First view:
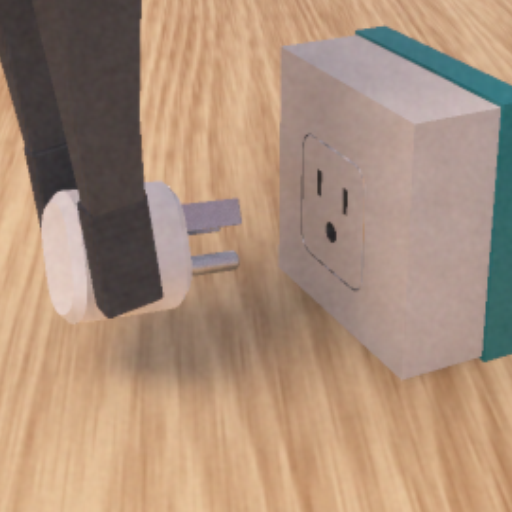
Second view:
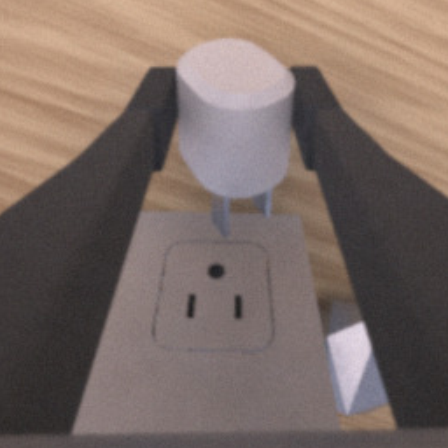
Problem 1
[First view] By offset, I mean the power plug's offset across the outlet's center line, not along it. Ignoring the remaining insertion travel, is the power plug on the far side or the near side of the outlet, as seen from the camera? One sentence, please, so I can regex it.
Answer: It is on the far side.
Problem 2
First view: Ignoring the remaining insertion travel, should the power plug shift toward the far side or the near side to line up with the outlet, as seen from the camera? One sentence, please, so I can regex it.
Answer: It should shift toward the near side.
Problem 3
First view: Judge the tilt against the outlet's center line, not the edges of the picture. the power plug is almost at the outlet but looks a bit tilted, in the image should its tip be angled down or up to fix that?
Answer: its tip should be angled up.
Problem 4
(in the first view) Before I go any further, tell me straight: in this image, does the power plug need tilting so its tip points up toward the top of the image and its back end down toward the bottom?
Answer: Yes
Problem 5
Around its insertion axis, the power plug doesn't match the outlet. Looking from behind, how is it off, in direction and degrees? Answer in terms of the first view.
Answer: Counter-clockwise by 31°
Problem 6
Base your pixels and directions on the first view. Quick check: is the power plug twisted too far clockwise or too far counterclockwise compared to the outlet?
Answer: counterclockwise
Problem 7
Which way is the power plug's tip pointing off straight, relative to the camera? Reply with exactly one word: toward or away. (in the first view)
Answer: away
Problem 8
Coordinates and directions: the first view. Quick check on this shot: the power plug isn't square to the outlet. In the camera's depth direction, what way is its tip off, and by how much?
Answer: Away from the camera, 3°
